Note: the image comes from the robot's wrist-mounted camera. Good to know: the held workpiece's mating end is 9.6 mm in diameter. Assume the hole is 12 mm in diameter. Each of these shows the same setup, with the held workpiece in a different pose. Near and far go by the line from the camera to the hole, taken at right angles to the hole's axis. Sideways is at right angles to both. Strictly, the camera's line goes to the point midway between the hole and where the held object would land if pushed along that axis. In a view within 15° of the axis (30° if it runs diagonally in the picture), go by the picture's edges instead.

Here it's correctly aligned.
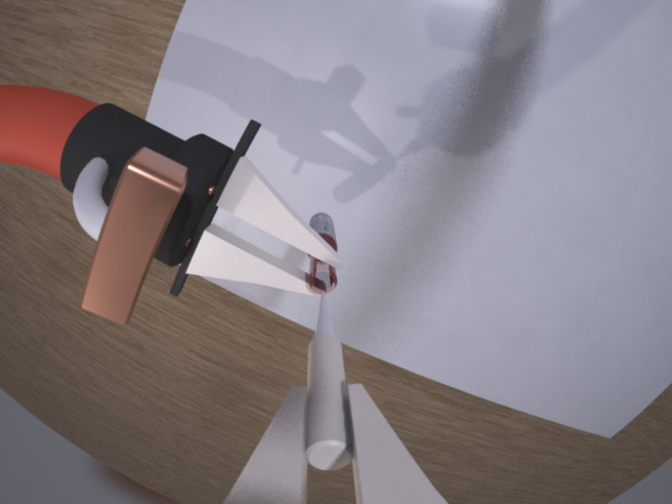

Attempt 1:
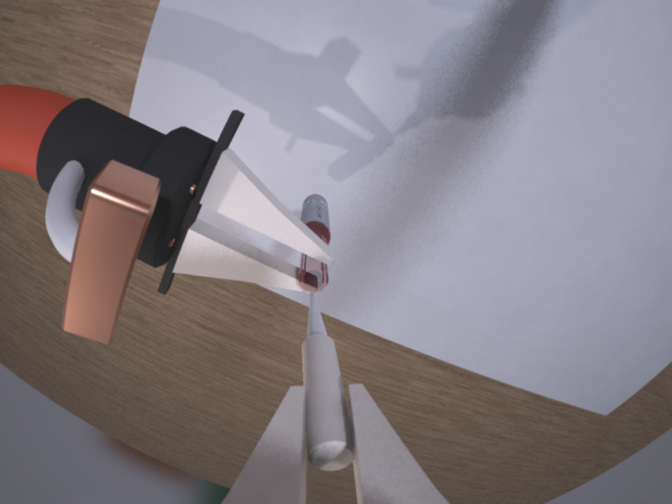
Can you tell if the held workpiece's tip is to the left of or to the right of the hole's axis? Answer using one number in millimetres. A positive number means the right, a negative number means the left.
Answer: -1
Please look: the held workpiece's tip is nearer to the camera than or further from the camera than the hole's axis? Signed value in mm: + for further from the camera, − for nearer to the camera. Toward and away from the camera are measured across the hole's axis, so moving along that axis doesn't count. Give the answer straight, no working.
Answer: 2
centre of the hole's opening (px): (313, 279)
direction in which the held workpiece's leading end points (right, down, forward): [-0.11, -0.31, 0.95]

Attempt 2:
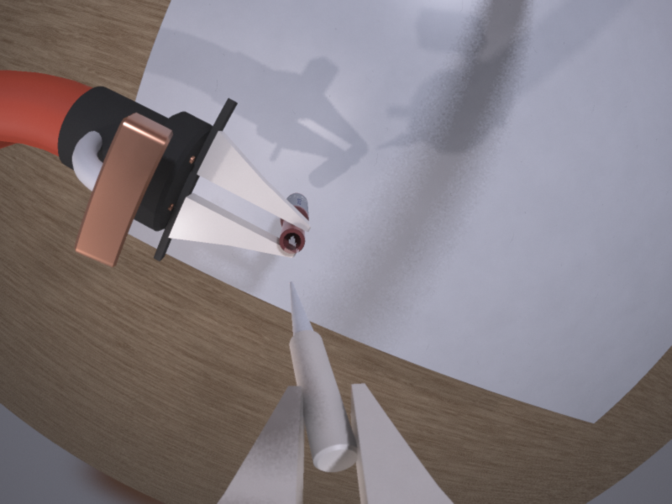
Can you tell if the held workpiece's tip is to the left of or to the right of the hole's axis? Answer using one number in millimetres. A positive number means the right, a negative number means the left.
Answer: 2
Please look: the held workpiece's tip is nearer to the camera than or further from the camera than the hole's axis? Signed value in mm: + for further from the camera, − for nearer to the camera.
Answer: 10
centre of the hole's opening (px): (292, 241)
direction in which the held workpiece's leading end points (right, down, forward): [-0.22, -0.36, 0.91]

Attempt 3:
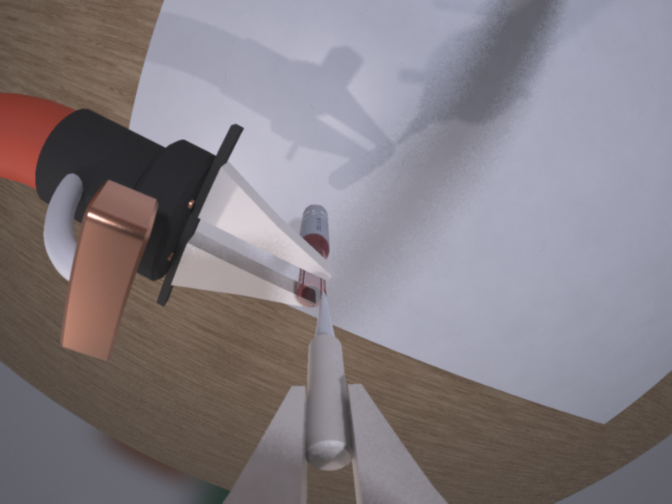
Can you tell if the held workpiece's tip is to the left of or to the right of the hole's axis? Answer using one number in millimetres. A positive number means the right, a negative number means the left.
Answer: 7
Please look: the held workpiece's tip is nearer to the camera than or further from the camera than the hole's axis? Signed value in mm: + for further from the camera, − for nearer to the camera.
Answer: -5
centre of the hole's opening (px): (311, 295)
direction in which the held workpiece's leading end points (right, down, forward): [-0.05, -0.30, 0.95]

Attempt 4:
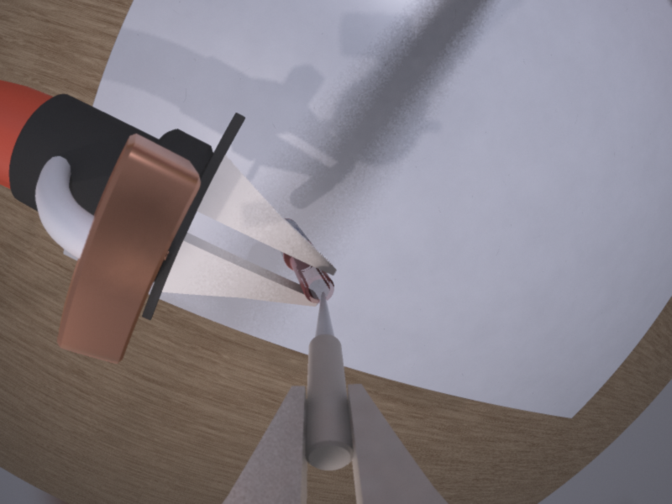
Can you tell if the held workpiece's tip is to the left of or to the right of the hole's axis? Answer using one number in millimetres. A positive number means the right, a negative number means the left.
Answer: 1
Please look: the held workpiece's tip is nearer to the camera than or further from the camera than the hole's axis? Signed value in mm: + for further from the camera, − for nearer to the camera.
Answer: 3
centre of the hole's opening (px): (319, 289)
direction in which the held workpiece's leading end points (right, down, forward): [-0.05, -0.30, 0.95]
